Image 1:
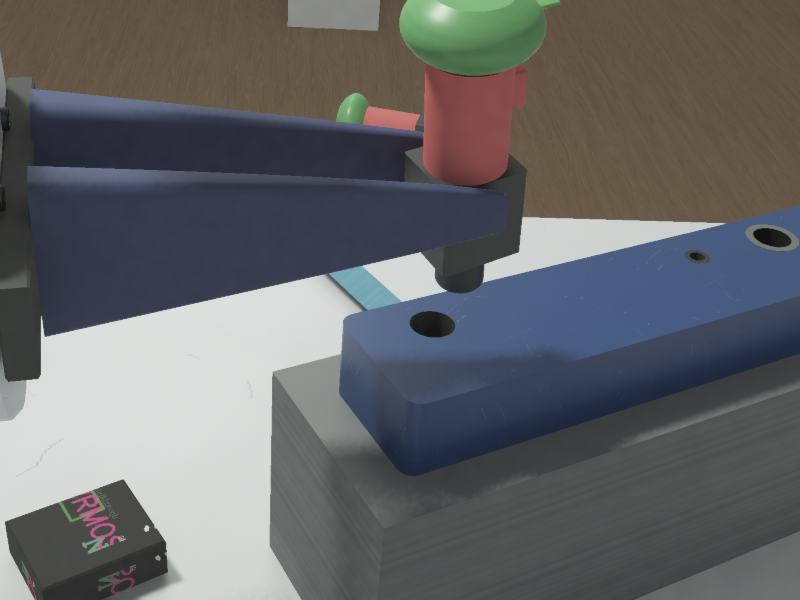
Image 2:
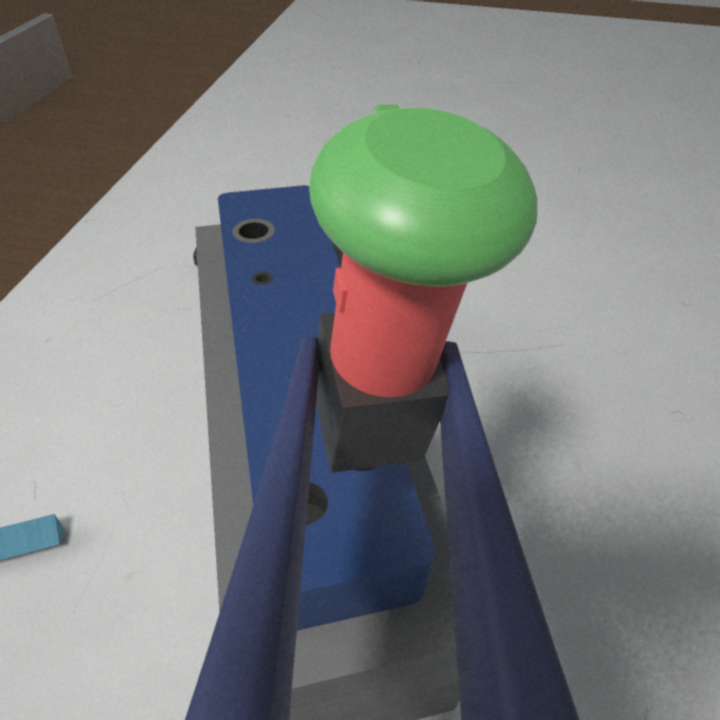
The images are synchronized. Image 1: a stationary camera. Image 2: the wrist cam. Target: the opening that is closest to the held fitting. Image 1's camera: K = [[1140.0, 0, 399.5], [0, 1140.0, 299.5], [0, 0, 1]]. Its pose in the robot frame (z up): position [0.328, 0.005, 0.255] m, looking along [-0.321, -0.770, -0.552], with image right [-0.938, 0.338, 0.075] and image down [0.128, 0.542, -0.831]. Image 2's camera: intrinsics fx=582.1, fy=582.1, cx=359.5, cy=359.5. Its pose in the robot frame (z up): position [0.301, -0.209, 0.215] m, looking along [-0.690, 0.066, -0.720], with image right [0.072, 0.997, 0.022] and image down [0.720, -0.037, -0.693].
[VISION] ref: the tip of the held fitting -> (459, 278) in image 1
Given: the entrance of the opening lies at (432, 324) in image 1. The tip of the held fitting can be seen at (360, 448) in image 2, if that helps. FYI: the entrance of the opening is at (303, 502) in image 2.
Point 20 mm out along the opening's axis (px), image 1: (439, 258)
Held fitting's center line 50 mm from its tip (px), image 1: (469, 93)
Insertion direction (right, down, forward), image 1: [-0.08, 0.83, 0.55]
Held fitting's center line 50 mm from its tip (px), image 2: (401, 283)
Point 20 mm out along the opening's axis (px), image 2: (299, 455)
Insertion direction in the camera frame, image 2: [-0.02, 0.69, 0.72]
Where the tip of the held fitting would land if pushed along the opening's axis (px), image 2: (357, 501)
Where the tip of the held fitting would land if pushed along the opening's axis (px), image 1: (449, 354)

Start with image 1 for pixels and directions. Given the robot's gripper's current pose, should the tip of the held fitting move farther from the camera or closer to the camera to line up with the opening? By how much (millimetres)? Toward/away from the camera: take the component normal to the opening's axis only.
Farther, 12.2 mm

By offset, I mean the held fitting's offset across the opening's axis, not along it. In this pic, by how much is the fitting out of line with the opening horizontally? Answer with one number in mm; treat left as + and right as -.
-5.2 mm

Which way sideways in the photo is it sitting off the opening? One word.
right

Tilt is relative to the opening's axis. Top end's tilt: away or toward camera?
toward

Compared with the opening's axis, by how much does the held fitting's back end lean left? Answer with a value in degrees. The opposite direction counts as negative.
3

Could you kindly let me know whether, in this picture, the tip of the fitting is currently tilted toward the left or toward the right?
The tip is tilted toward the right.

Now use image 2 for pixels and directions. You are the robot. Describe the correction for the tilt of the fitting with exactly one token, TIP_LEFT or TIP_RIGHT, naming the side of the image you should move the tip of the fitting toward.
TIP_RIGHT

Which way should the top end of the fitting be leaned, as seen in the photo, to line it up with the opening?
Left
